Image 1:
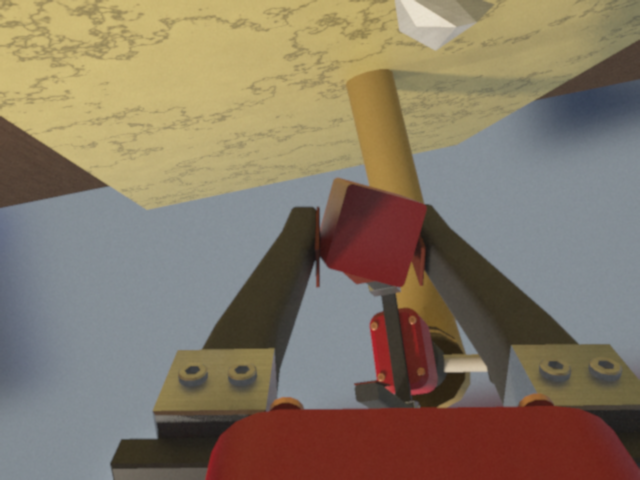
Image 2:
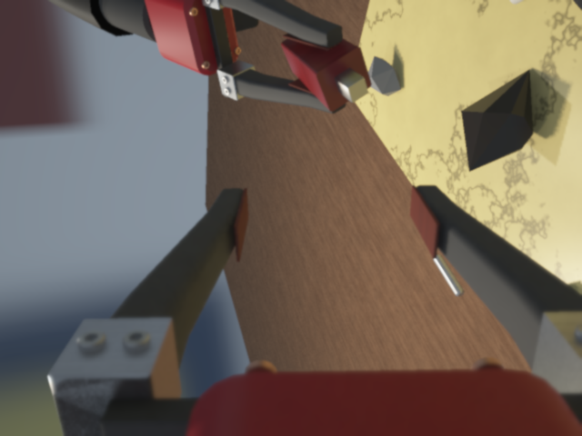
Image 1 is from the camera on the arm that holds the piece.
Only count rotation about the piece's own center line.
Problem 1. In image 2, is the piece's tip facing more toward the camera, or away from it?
toward

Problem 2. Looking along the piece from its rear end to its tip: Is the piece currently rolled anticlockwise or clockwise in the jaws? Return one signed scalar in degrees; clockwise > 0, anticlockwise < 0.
16

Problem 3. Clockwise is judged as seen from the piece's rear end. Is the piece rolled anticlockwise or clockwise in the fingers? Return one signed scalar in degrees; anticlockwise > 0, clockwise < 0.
-16

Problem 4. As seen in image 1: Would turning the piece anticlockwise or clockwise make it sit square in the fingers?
anticlockwise

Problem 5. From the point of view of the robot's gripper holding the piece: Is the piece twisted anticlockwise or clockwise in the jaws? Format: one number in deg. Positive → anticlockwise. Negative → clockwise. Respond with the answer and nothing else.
-16

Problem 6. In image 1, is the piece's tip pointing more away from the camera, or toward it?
away
